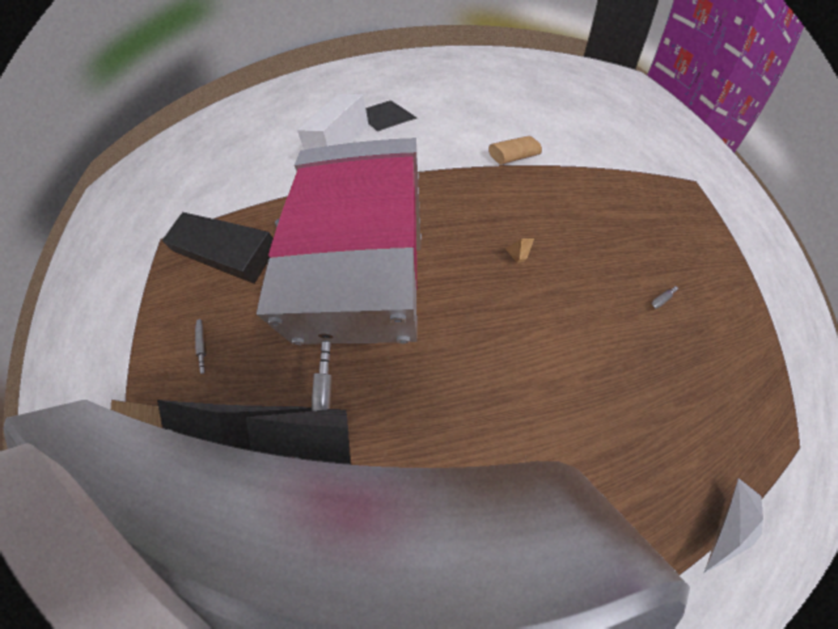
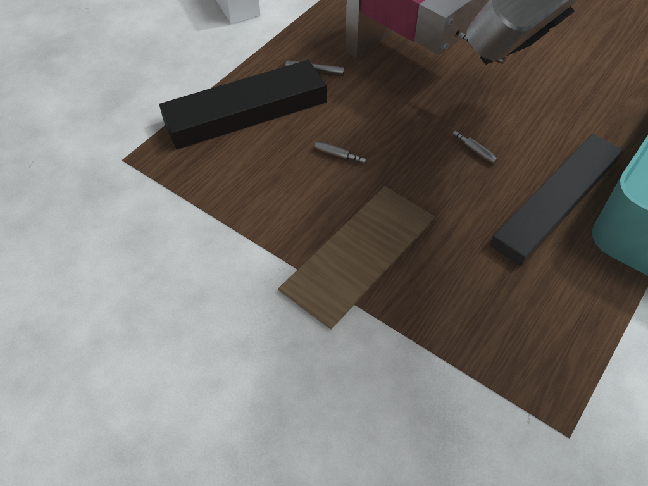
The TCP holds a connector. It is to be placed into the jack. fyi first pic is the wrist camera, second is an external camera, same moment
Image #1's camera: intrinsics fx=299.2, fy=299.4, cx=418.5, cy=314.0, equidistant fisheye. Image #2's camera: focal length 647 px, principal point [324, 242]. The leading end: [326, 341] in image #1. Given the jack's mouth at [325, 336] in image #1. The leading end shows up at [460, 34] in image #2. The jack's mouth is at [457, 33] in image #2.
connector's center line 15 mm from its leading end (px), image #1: [323, 377]
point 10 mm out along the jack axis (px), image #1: [323, 359]
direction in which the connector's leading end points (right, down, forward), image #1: [0.00, -0.93, 0.37]
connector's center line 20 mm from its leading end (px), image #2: [481, 46]
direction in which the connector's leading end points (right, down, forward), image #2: [-0.71, -0.60, 0.38]
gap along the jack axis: 2.3 mm
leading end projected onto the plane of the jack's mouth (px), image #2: [457, 33]
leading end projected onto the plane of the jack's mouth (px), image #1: [327, 336]
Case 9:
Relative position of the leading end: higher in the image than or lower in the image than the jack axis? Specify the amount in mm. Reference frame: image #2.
0.3 mm higher
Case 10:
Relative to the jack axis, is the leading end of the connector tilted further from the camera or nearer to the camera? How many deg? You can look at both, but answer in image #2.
1° nearer
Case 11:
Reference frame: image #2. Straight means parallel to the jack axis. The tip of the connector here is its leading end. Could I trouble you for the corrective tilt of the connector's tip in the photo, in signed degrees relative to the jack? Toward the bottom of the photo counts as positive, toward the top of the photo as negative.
+3°
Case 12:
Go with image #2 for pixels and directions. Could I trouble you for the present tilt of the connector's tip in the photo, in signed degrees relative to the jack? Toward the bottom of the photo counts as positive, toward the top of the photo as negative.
-3°
